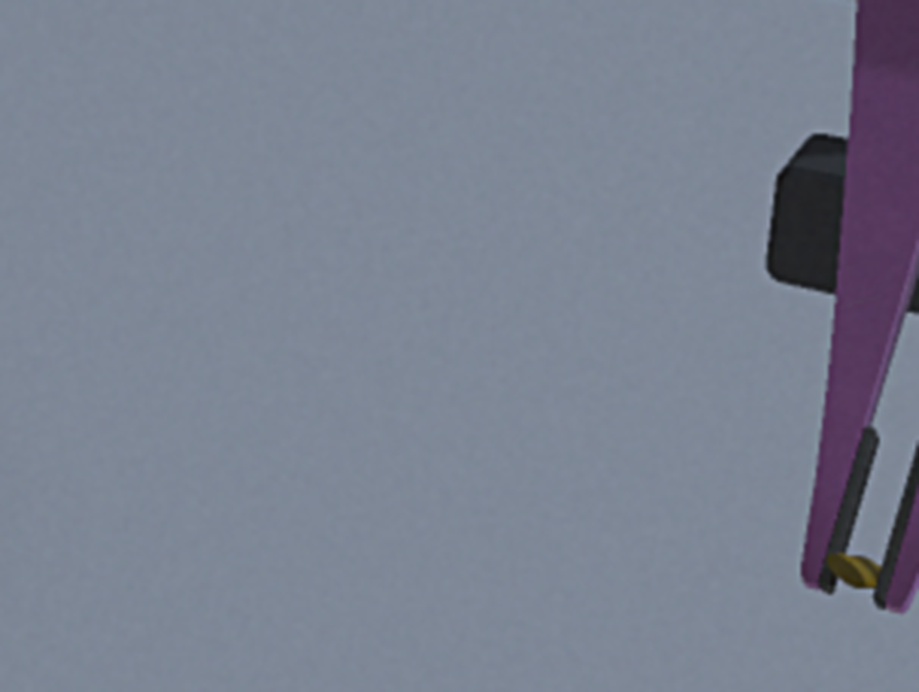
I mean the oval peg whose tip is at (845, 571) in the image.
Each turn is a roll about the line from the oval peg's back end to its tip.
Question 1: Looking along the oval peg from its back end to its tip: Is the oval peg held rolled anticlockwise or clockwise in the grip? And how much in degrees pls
26.5° anticlockwise
